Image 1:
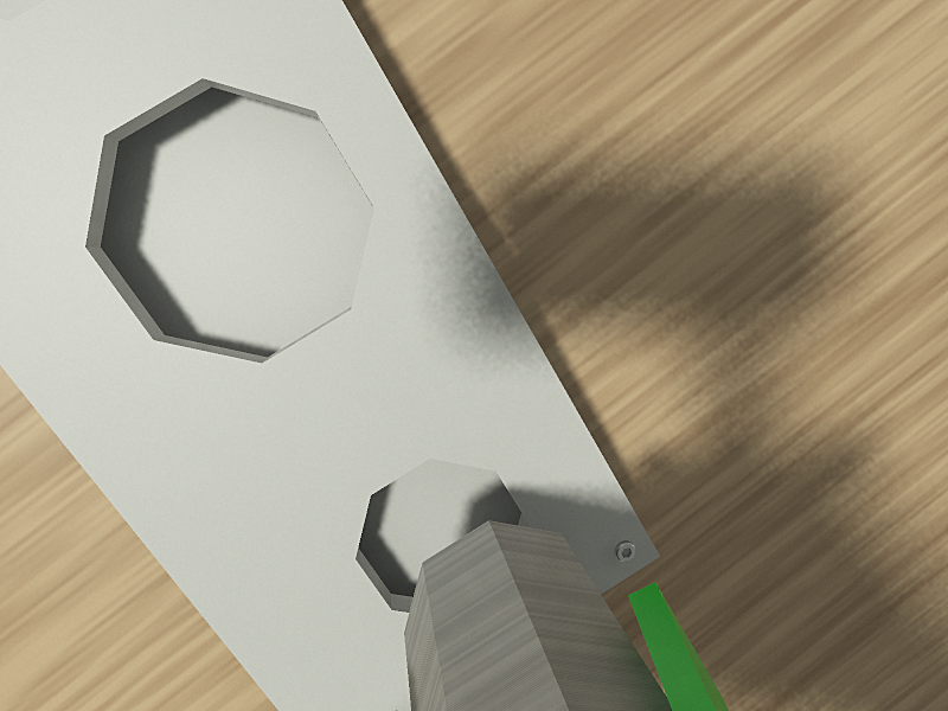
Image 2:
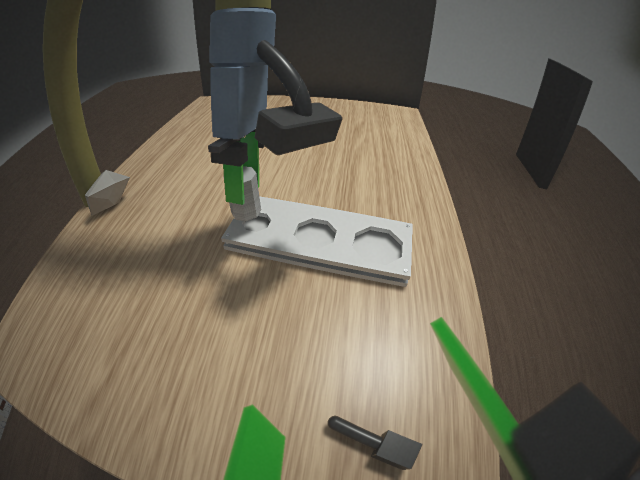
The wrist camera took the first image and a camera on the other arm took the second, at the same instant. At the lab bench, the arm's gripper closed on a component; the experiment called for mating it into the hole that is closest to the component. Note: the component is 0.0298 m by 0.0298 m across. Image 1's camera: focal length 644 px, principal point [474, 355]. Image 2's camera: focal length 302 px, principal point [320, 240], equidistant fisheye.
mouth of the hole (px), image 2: [256, 221]
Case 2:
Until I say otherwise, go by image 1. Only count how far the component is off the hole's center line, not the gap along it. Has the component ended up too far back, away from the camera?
Yes
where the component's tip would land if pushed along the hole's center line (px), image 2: [248, 222]
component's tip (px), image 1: [501, 610]
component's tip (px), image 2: [246, 211]
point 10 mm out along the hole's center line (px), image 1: [449, 567]
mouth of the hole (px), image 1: [443, 541]
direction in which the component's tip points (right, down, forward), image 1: [-0.16, -0.18, 0.97]
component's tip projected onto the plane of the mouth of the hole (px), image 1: [484, 562]
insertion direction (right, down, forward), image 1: [-0.15, -0.17, 0.97]
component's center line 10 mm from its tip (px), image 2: [244, 203]
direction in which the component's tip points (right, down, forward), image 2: [-0.02, 0.70, 0.71]
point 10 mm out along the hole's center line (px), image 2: [255, 214]
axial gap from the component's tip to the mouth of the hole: 16.2 mm
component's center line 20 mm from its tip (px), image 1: [532, 695]
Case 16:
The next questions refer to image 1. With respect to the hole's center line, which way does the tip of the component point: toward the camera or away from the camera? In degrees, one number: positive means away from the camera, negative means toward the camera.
-0.8
